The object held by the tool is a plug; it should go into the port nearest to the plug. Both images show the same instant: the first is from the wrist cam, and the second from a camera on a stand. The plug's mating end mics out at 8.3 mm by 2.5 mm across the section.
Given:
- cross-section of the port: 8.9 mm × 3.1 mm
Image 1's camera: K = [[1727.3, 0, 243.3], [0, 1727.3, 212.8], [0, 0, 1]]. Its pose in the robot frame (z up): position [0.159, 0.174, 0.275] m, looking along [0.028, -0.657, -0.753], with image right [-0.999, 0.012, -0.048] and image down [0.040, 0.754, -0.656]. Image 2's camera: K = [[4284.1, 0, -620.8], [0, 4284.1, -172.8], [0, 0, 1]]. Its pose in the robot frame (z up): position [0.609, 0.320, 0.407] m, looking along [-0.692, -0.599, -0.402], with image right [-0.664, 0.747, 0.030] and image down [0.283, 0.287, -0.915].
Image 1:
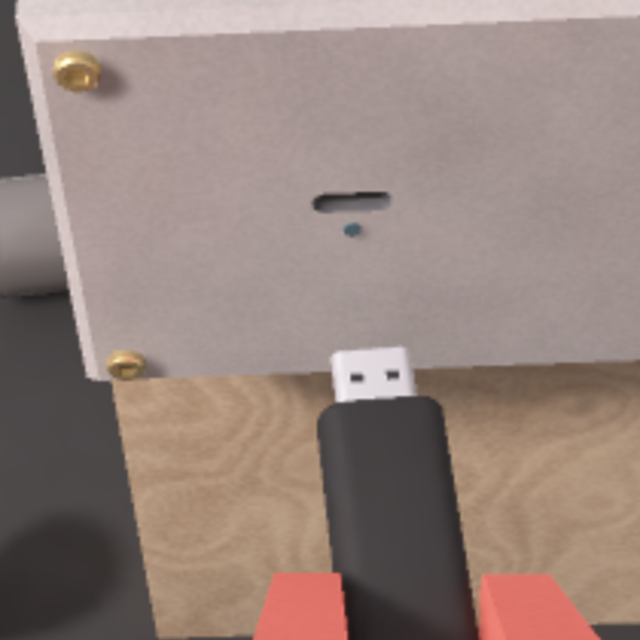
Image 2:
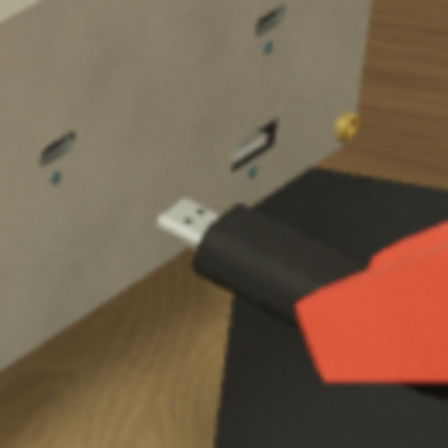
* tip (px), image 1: [370, 353]
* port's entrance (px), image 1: [352, 202]
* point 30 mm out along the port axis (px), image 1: [368, 433]
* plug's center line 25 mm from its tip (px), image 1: [402, 584]
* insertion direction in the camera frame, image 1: [-0.01, -0.75, 0.66]
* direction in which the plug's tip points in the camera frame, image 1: [-0.08, -0.84, 0.53]
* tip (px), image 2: [170, 213]
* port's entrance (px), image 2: [57, 149]
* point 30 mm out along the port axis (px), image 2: [247, 224]
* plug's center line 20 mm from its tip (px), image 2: [300, 281]
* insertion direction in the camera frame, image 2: [-0.75, -0.29, 0.60]
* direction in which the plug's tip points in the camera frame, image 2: [-0.77, -0.41, 0.48]
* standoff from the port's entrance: 18 mm
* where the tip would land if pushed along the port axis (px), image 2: [59, 168]
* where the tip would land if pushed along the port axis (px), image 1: [360, 222]

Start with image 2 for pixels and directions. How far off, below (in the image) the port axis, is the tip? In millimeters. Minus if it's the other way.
2

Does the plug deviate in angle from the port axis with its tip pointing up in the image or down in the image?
up

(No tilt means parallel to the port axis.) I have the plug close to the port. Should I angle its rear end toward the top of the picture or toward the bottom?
Top

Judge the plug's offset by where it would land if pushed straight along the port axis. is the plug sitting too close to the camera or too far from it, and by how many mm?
too far from the camera, 2 mm

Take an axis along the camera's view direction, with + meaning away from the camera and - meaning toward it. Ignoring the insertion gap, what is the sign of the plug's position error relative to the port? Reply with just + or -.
+

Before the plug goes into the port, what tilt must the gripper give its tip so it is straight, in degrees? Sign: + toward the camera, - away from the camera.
-8°

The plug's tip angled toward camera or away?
toward

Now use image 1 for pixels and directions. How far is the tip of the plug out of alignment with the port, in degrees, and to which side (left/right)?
3 degrees, left

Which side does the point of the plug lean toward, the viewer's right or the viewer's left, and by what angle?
The viewer's left, 3°
